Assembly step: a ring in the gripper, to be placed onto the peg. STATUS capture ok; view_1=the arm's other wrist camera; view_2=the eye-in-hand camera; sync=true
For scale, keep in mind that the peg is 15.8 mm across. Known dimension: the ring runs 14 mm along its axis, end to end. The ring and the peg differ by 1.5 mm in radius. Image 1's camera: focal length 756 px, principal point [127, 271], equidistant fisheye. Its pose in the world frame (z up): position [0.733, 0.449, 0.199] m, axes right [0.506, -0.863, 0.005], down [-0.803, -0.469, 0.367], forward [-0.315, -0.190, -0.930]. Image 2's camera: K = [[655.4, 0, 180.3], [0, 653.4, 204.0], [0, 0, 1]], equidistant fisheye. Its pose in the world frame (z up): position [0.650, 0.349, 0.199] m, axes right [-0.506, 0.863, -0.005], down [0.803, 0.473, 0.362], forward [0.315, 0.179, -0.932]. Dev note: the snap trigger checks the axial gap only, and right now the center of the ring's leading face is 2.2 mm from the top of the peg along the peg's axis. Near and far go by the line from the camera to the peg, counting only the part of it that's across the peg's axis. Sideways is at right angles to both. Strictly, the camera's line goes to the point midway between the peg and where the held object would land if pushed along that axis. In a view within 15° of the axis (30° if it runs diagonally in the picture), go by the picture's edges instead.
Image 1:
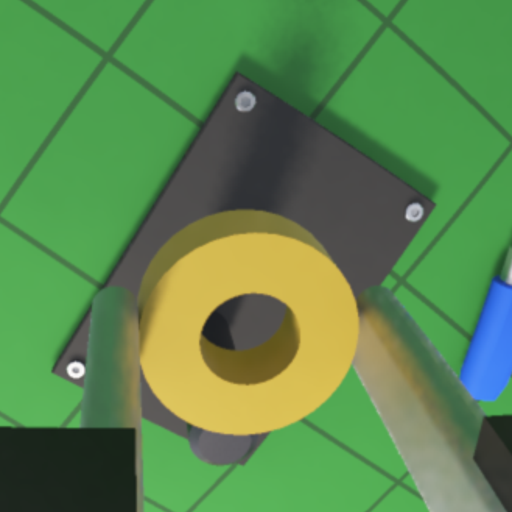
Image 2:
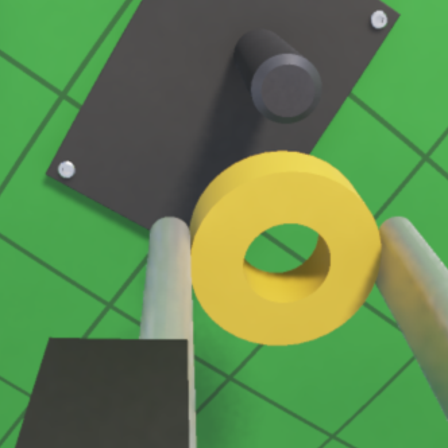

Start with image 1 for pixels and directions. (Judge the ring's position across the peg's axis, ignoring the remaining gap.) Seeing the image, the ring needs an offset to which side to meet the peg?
The left
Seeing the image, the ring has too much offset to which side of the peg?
The right
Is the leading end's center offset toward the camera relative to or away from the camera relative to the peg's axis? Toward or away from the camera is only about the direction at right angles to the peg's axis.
Toward
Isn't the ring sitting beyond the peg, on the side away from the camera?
No
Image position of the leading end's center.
[240, 308]
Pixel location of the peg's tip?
[224, 442]
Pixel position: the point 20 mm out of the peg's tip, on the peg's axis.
[236, 498]
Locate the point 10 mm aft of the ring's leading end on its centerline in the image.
[247, 330]
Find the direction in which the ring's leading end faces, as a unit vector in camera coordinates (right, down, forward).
[0.00, -0.36, 0.93]
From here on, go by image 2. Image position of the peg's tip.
[288, 90]
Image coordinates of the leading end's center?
[278, 236]
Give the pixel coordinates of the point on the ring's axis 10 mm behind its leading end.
[284, 255]
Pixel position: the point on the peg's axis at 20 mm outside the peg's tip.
[304, 111]
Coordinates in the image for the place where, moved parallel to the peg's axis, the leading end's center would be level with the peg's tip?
[277, 232]
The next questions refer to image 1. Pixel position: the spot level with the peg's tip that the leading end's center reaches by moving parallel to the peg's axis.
[238, 304]
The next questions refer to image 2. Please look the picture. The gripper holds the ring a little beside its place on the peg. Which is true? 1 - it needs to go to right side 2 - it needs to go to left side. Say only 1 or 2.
1
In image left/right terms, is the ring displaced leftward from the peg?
Yes
